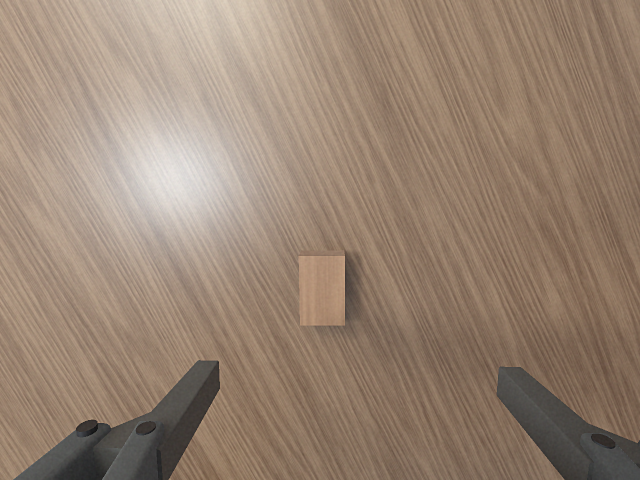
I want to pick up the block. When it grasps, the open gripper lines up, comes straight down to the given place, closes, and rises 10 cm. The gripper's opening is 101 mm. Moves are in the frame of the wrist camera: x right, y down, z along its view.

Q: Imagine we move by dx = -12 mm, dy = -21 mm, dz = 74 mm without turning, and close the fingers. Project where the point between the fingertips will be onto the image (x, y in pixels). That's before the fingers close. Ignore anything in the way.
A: (322, 290)

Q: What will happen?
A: The fingers miss it, and close on air.
